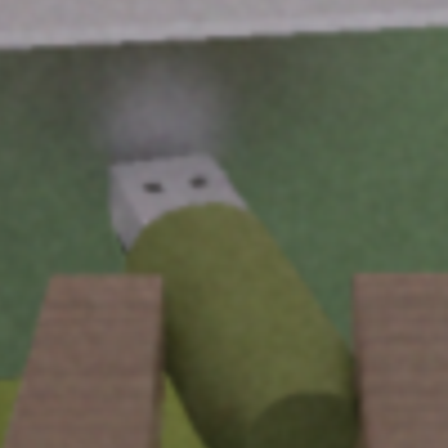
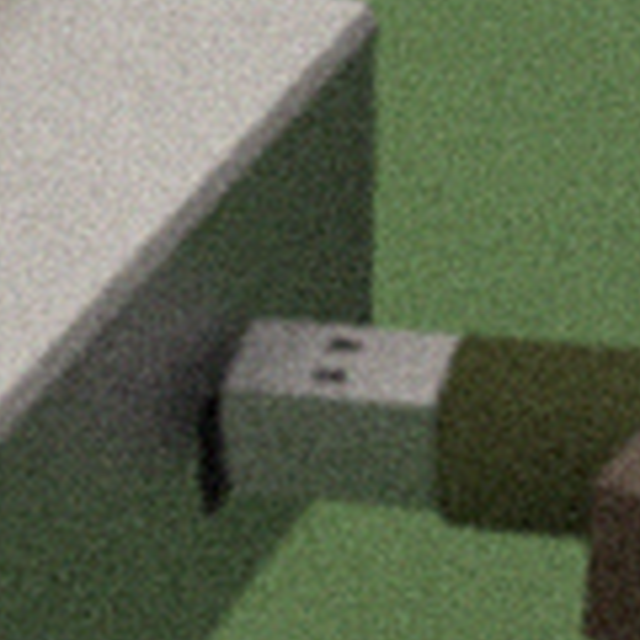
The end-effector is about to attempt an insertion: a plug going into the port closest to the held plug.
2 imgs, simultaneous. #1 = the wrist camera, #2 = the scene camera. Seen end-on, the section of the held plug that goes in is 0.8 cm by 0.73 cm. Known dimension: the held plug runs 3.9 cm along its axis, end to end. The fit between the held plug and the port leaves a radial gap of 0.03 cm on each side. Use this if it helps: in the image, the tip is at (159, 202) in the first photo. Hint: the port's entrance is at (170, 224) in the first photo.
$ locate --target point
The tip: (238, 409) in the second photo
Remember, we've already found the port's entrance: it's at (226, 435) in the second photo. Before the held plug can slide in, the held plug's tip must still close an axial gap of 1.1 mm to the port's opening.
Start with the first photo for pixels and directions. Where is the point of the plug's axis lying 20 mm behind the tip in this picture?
(224, 310)
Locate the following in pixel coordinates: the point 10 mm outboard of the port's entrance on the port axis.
(181, 282)
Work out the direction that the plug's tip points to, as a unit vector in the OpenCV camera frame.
[-0.29, -0.14, 0.95]
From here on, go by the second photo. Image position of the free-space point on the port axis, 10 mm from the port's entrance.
(394, 471)
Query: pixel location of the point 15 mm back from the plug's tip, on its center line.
(506, 433)
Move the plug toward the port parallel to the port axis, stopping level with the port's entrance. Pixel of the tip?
(220, 405)
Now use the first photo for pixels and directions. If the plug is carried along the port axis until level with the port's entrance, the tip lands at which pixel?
(158, 196)
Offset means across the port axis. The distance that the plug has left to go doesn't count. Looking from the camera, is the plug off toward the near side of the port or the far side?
Near side
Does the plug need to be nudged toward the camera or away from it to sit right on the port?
Away from it
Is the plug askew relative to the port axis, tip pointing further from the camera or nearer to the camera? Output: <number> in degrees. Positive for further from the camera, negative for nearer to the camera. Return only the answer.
1
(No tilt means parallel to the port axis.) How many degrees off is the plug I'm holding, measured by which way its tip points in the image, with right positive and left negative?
-9°
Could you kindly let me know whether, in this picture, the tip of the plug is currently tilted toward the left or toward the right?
The tip is tilted toward the left.
